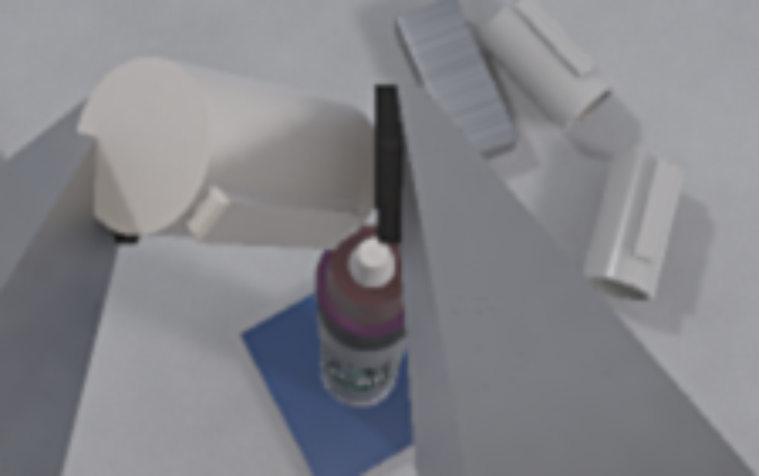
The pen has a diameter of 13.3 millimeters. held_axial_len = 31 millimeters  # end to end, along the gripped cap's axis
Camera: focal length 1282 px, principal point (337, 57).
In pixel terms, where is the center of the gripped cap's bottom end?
(322, 170)
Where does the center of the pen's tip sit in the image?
(373, 252)
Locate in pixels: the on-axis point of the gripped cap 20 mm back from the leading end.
(214, 155)
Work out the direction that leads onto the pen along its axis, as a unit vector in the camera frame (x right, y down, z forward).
[0.00, 0.35, 0.94]
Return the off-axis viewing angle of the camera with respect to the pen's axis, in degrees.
12°
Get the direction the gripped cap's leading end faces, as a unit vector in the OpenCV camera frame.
[0.53, 0.15, 0.83]
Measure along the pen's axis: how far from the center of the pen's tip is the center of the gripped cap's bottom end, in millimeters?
Unclear from nearly end-on: about 22 to 41 mm. A side view would help.
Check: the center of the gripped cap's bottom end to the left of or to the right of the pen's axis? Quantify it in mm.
Left, 7 mm
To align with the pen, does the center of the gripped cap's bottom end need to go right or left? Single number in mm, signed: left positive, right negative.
-7
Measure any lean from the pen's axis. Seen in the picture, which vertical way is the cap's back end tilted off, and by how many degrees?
Down, 9°
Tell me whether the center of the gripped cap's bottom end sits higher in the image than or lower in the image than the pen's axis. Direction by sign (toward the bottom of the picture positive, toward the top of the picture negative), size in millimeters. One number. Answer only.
-2
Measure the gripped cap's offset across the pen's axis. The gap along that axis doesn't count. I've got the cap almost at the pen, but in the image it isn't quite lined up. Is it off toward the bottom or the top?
top
